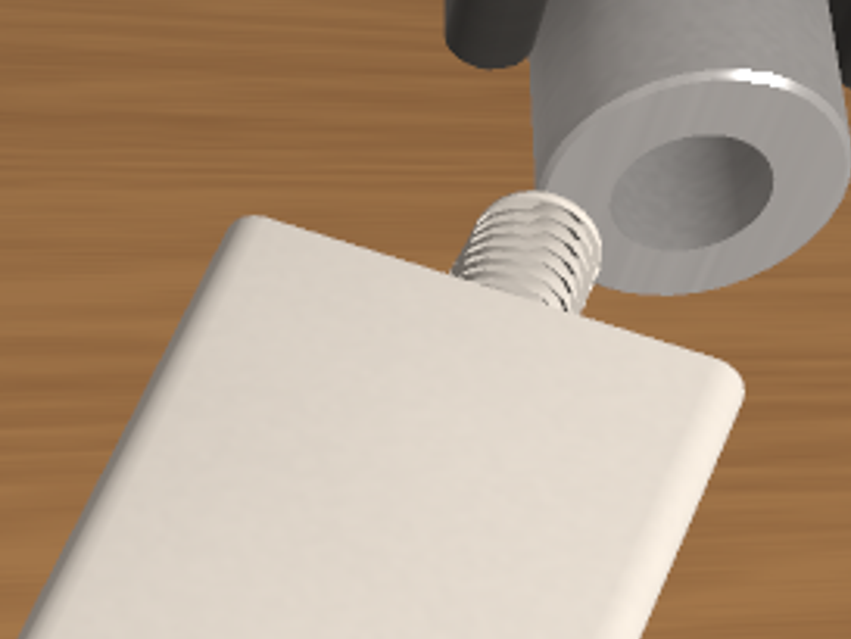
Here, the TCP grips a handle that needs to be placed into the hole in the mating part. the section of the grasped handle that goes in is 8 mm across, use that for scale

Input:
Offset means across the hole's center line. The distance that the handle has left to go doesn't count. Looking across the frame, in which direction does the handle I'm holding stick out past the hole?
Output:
To the left.
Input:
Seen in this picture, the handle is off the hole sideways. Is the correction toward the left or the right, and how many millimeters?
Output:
Toward the right, 9 mm
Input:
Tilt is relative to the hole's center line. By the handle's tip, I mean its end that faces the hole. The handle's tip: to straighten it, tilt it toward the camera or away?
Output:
Toward, by 13°.
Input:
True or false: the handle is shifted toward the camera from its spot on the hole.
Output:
True
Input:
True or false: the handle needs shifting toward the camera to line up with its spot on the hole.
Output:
False
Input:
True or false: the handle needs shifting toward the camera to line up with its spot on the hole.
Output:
False
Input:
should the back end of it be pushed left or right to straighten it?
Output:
right
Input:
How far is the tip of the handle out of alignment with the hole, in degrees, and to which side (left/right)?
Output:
16 degrees, right
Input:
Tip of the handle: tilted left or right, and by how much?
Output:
Right by 16°
